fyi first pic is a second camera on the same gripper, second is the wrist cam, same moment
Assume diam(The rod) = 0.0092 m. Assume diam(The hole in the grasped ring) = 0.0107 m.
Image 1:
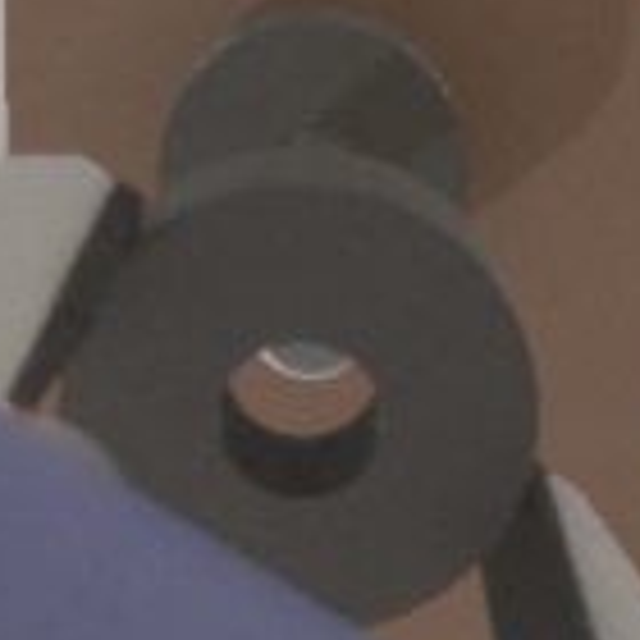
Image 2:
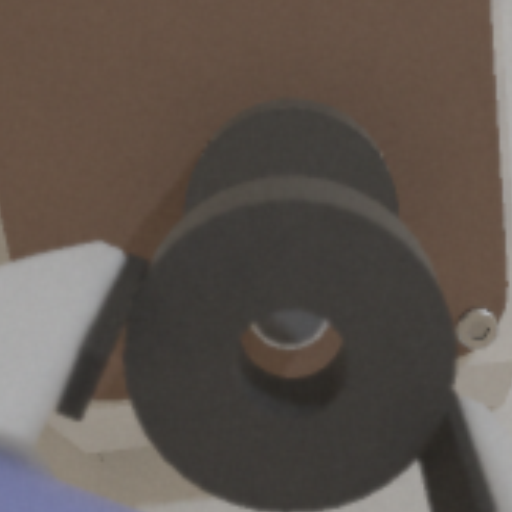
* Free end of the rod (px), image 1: [310, 323]
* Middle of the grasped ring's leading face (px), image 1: [303, 365]
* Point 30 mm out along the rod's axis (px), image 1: [306, 475]
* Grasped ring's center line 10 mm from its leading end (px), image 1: [300, 413]
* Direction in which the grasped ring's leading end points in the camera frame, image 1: [-0.04, -0.40, 0.92]
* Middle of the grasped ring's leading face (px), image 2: [291, 328]
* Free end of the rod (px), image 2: [288, 310]
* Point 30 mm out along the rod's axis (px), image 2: [285, 409]
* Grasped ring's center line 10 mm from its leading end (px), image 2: [291, 359]
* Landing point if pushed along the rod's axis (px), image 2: [292, 305]
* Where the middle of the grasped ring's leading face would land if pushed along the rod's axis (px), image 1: [304, 330]
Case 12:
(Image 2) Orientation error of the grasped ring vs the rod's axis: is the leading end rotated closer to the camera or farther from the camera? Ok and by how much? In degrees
0°
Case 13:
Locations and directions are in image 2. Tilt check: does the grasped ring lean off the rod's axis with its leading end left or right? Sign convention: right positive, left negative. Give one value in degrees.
0
